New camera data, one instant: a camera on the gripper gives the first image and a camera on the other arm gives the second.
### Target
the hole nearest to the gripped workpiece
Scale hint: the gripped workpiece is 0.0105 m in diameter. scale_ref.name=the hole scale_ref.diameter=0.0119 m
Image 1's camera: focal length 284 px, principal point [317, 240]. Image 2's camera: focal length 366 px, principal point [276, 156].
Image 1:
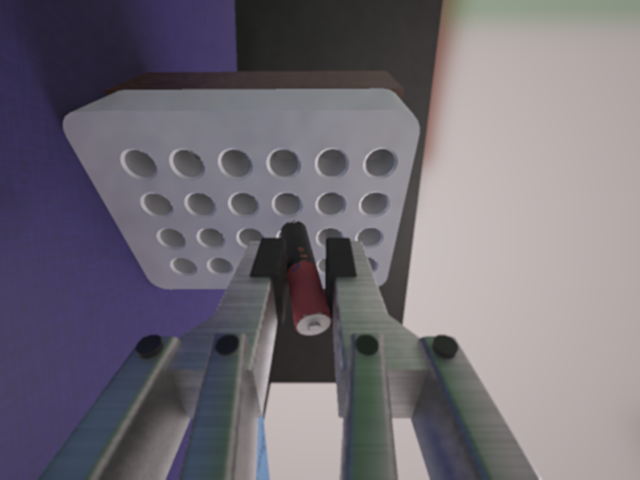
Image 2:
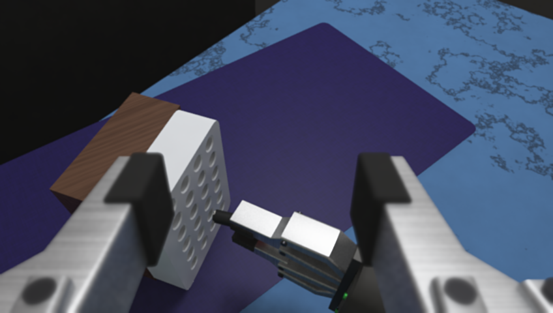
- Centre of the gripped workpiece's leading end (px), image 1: [293, 230]
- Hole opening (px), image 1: [287, 205]
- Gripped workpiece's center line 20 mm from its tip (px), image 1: [301, 265]
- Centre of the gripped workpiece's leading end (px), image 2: [215, 215]
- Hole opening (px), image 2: [194, 211]
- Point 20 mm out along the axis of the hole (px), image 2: [217, 219]
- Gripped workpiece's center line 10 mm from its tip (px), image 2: [226, 218]
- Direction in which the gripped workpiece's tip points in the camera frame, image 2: [-0.93, -0.16, 0.34]
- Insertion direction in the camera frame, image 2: [-0.94, -0.27, 0.18]
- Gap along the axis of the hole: 18.4 mm
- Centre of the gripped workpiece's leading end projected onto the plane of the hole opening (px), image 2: [193, 208]
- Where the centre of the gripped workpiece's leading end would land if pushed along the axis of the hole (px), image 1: [296, 205]
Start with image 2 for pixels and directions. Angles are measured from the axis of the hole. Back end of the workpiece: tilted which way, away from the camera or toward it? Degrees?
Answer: Toward the camera, 10°
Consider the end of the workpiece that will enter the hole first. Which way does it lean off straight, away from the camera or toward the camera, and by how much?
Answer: Away from the camera, 10°
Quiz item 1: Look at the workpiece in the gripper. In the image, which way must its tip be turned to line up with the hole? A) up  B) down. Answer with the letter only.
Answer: A
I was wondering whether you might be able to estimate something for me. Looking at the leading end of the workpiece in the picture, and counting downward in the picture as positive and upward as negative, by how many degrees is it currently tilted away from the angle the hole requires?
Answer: +4°
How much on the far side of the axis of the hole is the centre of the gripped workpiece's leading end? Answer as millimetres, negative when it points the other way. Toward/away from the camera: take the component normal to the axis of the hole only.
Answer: -3.6
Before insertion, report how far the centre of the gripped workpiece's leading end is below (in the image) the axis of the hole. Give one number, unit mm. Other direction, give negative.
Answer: -1.6
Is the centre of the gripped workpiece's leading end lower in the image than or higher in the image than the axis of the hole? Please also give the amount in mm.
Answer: 1.6 mm higher
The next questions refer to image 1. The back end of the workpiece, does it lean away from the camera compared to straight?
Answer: No
